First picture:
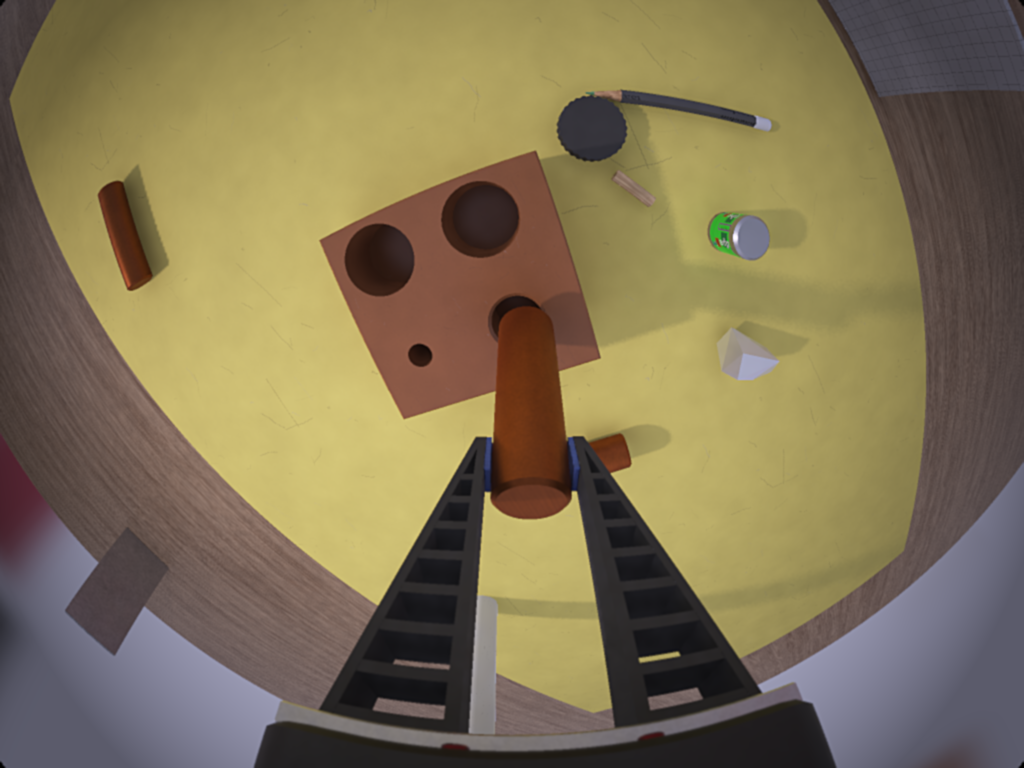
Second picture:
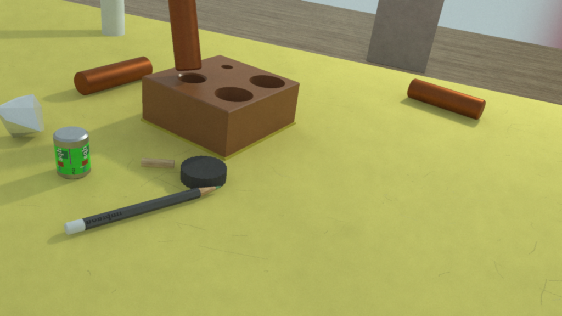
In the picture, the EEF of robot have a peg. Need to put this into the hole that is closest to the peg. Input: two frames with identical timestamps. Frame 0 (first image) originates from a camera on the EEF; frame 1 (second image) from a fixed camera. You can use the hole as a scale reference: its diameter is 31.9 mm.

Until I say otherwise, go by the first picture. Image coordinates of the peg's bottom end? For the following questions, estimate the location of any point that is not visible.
(526, 327)

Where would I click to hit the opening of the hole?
(517, 322)

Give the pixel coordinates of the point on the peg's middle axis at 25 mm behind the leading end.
(527, 355)

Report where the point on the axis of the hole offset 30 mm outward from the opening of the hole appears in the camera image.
(518, 338)

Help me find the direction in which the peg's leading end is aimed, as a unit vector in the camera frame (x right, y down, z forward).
[0.01, -0.69, 0.72]

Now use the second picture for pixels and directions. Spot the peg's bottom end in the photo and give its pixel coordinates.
(188, 69)

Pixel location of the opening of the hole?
(192, 77)

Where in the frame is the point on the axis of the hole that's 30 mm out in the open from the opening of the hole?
(193, 53)

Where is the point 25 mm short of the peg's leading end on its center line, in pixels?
(186, 48)

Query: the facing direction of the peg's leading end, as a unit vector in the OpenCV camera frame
[0.06, 0.97, 0.25]

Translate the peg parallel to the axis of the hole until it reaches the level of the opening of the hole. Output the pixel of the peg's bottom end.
(188, 78)

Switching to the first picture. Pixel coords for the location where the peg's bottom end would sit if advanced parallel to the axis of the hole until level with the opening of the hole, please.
(525, 322)

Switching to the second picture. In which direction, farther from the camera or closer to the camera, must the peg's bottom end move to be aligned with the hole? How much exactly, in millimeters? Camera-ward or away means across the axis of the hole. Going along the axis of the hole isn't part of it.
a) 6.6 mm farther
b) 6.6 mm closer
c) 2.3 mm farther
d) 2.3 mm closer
c

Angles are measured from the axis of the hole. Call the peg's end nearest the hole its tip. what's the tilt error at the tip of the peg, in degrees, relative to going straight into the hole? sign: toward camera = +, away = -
+16.0°

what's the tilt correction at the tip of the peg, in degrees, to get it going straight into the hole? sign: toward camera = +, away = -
-16.0°

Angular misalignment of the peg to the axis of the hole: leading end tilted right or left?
right
